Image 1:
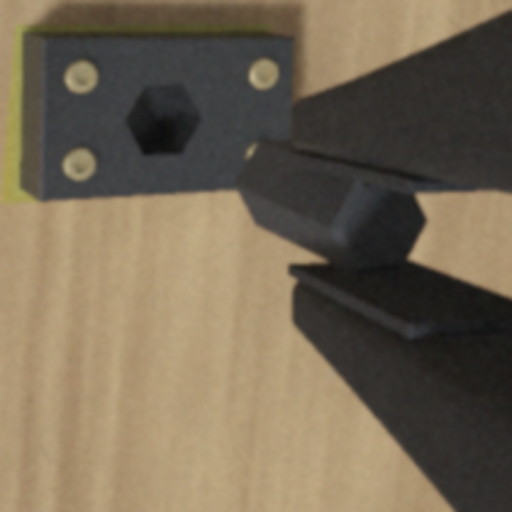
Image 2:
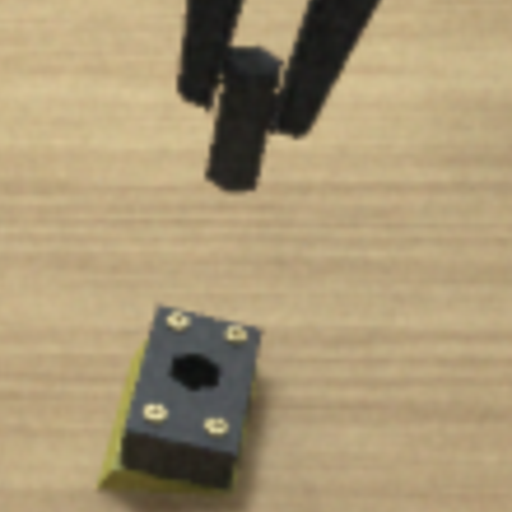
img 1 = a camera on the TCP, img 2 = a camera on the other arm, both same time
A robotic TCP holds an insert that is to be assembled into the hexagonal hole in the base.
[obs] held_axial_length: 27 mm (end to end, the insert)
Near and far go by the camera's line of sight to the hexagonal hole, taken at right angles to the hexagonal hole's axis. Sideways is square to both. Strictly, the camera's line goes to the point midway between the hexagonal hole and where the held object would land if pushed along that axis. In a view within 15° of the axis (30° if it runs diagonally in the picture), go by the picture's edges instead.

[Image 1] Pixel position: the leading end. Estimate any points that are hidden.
(276, 180)
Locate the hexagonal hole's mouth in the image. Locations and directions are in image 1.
(163, 119)
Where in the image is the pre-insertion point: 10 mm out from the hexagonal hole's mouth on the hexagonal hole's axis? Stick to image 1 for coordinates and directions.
(188, 129)
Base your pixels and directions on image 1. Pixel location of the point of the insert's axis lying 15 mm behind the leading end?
(333, 204)
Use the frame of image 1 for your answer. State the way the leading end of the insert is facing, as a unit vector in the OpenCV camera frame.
[-0.47, -0.10, 0.88]
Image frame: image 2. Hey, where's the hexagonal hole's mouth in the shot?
(195, 371)
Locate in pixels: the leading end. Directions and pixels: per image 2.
(232, 178)
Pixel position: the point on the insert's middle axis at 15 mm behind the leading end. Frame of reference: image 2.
(244, 113)
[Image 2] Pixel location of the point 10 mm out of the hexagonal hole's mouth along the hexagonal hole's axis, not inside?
(201, 337)
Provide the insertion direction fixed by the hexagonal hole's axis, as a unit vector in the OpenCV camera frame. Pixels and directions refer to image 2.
[-0.22, 0.62, 0.75]
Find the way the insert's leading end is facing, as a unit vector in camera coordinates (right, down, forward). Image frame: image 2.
[-0.22, 0.62, 0.75]
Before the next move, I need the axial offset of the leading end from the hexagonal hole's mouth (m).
0.0483
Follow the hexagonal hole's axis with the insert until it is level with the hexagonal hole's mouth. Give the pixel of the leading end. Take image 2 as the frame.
(196, 359)
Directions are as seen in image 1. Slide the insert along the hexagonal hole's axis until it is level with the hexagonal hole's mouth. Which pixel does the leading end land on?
(140, 122)
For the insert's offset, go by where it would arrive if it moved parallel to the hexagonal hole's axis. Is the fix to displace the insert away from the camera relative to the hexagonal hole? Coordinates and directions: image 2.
No
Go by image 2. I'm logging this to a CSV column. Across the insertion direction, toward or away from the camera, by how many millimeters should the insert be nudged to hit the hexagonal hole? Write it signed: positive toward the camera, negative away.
3.7
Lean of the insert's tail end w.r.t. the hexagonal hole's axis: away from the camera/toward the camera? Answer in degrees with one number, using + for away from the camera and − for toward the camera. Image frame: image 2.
0
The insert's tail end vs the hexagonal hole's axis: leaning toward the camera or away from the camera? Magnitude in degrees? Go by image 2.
0°
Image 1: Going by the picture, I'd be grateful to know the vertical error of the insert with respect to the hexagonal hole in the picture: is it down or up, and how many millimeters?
Down, 1.7 mm
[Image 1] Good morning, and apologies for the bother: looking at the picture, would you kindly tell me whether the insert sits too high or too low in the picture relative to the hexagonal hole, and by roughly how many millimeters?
Too low, by 1.7 mm
